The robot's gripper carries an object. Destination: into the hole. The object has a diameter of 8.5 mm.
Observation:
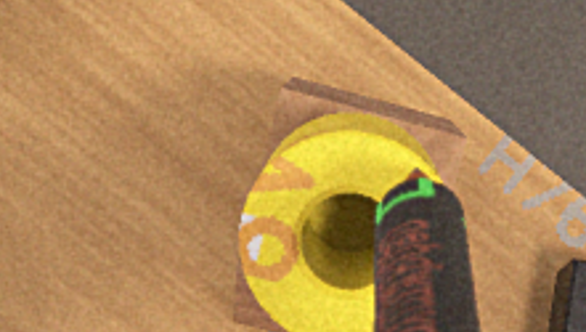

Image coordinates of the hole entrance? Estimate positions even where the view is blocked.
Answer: (350, 242)

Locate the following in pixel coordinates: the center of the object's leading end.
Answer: (417, 171)

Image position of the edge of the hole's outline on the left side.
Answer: (300, 243)

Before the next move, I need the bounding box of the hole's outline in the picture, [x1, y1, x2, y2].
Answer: [300, 193, 399, 291]

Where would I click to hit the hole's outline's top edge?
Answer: (349, 193)

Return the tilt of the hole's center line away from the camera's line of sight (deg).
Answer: 9

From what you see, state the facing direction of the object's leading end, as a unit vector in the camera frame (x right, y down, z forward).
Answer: [-0.06, -0.41, 0.91]

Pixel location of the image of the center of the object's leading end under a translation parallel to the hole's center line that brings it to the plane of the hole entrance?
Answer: (416, 170)

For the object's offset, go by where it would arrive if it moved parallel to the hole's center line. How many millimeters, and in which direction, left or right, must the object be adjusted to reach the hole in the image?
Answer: 7 mm, left

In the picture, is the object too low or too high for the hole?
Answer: It's too high in the picture.

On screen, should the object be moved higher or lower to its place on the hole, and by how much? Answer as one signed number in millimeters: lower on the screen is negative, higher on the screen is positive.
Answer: -8 mm

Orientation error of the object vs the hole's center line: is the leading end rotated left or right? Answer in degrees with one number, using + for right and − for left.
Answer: 1

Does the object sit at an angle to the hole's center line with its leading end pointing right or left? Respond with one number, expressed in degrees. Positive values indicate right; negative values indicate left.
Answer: 1

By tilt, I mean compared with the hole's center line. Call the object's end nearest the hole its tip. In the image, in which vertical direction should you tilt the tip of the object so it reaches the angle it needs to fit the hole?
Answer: Down

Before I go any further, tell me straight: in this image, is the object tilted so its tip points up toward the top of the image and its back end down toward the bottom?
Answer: Yes
